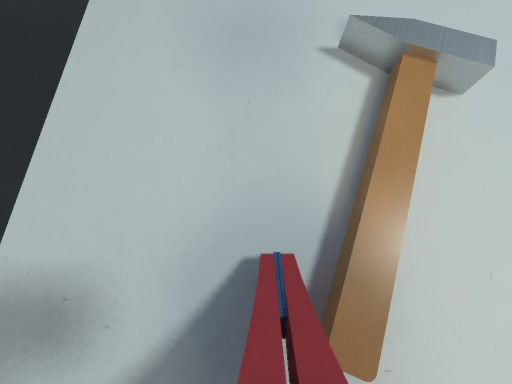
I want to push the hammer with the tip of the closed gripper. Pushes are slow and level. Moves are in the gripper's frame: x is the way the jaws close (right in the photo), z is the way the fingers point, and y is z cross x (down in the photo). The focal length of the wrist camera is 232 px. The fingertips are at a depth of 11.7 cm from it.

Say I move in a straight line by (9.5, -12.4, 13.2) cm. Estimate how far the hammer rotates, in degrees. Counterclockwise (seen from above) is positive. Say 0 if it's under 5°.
-37

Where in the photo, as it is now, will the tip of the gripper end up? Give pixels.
(397, 14)

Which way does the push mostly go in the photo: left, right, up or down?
up

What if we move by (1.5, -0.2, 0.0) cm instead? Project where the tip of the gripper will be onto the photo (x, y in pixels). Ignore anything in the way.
(306, 259)
